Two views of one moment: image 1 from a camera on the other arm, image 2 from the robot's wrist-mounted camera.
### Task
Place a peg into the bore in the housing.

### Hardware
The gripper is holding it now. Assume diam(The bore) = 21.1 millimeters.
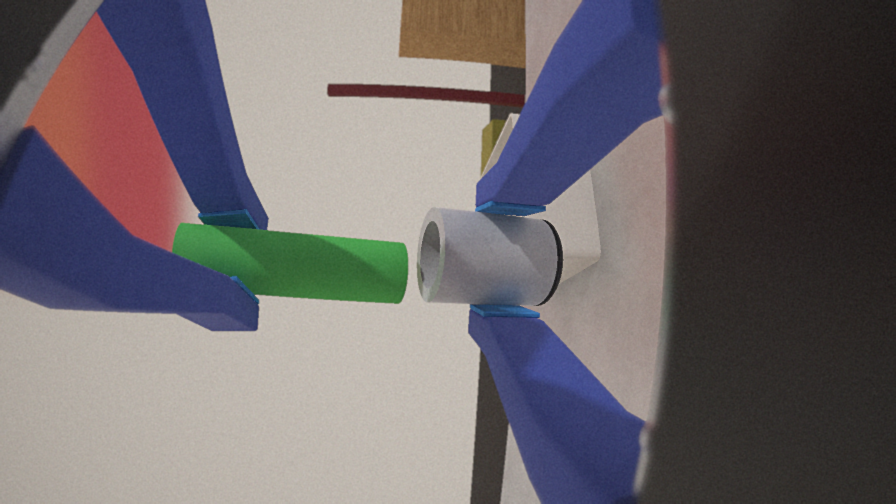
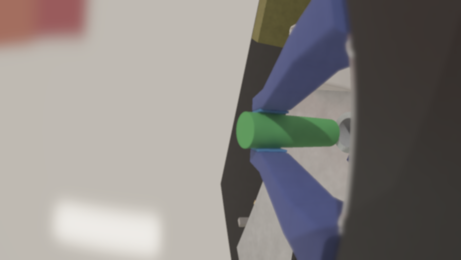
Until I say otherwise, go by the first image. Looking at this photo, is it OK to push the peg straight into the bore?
Not yet. Swing the peg's rear end 2.3 degrees away from the camera, pivoting on its tip. Move the peg 7 mm up in the image and 12 mm towards the camera. Then slide it straight in.
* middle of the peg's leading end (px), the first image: (399, 273)
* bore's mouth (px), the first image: (429, 254)
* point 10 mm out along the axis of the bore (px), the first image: (398, 252)
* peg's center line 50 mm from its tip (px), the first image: (248, 261)
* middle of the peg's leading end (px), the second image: (329, 132)
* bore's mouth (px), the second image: (348, 132)
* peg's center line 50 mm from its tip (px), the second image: (277, 131)
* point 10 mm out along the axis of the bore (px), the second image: (340, 132)
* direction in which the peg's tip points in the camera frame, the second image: [0.90, 0.03, 0.43]
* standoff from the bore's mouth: 6 mm
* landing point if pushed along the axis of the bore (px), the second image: (334, 133)
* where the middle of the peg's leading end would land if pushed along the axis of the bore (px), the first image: (417, 274)
